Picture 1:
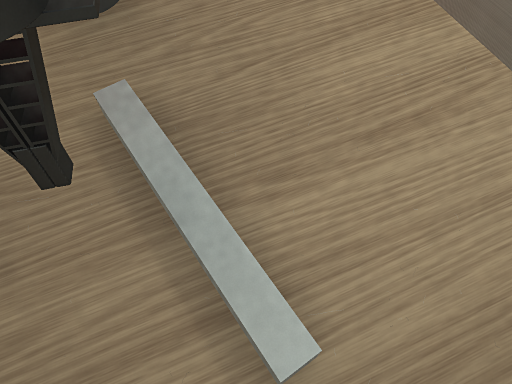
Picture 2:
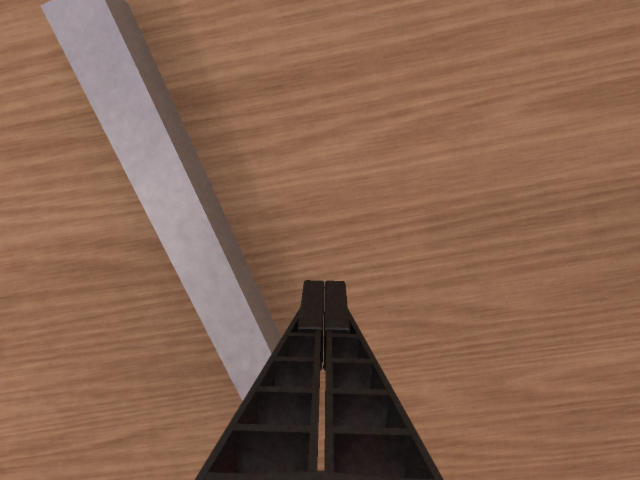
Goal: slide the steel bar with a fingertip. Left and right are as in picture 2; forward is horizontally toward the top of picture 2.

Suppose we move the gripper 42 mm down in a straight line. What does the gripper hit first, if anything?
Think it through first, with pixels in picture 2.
Path of the gripper's tip: (324, 299) to (324, 269)
Height above the table: 72 mm to 30 mm
Nothing is in the way.
Answer: Nothing
